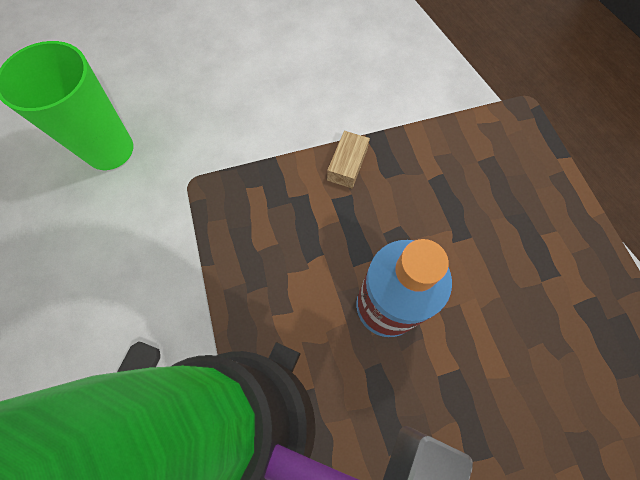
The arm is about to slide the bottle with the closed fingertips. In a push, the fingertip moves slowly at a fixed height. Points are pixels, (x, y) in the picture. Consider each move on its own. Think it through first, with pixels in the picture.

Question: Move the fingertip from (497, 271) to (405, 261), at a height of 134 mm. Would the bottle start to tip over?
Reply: Center of mass: (399, 291)
The push is 134 mm up, and the edge of the base is 29 mm past the center of mass.
Tipping takes table friction over about 0.2, and most tables have more.
Answer: Yes.

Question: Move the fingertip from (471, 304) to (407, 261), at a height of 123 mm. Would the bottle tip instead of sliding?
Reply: Center of mass: (399, 291)
The push is 123 mm up, and the edge of the base is 29 mm past the center of mass.
Tipping takes table friction over about 0.2, and most tables have more.
Answer: Yes
